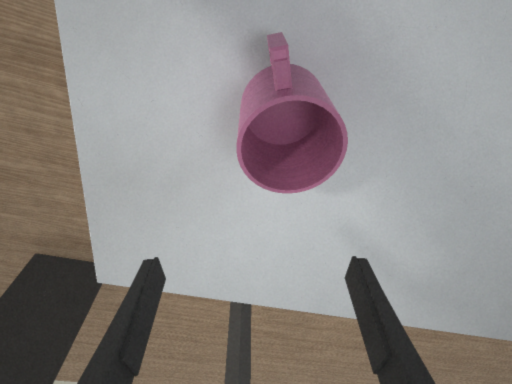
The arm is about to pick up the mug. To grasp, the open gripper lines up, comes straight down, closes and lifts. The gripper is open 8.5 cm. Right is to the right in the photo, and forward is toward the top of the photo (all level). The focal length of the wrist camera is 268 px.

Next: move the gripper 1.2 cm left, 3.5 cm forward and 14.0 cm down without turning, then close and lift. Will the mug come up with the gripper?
No
